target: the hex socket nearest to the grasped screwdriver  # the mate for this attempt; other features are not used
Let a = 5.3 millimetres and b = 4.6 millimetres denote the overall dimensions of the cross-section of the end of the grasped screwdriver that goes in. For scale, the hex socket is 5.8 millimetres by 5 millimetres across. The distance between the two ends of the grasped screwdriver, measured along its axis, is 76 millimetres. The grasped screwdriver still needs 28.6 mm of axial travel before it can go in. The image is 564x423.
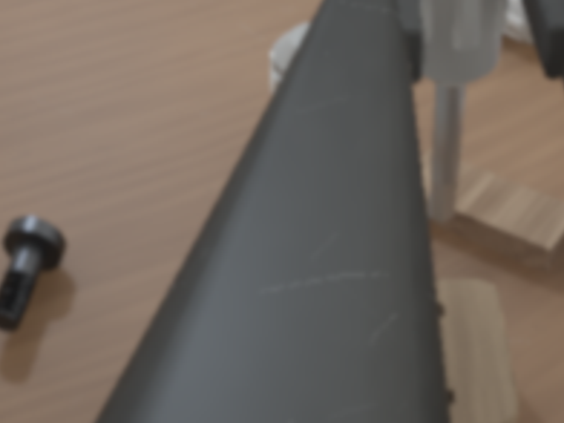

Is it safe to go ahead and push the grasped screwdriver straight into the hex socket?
Yes. It's lined up and straight, so slide it straight in.
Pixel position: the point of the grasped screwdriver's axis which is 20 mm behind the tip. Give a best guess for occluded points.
(447, 133)
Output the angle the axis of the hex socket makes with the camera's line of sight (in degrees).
40
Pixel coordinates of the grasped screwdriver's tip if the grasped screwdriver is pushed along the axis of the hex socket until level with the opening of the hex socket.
(432, 309)
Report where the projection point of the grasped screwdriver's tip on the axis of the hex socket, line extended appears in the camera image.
(441, 214)
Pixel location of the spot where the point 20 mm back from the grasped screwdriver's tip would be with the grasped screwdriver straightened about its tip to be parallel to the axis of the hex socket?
(447, 133)
